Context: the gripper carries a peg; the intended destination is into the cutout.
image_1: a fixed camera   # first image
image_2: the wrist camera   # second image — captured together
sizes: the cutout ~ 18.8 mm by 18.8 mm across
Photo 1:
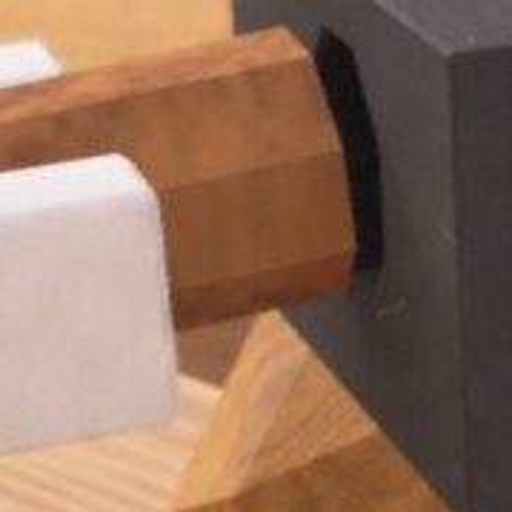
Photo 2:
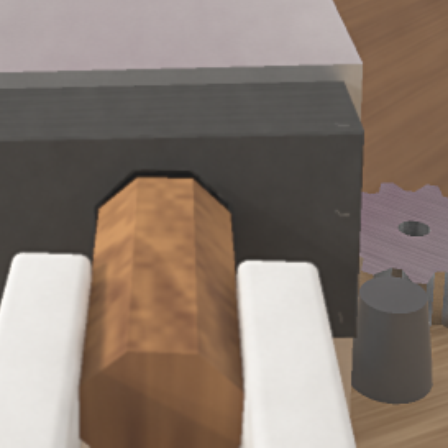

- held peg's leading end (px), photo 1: [314, 160]
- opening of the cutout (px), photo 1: [344, 168]
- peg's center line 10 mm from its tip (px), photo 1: [184, 190]
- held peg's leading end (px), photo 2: [164, 233]
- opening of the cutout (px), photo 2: [164, 230]
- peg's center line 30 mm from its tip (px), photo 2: [161, 383]
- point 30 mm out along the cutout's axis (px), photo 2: [160, 358]
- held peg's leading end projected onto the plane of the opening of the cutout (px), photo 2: [164, 225]
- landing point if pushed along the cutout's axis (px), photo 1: [344, 156]
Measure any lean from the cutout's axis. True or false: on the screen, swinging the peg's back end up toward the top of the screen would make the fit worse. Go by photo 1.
False
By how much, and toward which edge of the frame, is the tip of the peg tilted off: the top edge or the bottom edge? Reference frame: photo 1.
5.2° toward the top edge
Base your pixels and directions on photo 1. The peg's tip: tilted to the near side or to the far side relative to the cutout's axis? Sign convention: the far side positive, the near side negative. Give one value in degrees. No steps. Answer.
-1.4
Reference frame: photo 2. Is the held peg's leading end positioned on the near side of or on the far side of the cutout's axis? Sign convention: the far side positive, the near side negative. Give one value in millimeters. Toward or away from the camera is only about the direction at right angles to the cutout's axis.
-1
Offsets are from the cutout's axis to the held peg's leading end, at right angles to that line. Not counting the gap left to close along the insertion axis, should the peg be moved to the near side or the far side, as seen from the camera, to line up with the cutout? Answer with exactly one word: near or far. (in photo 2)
far
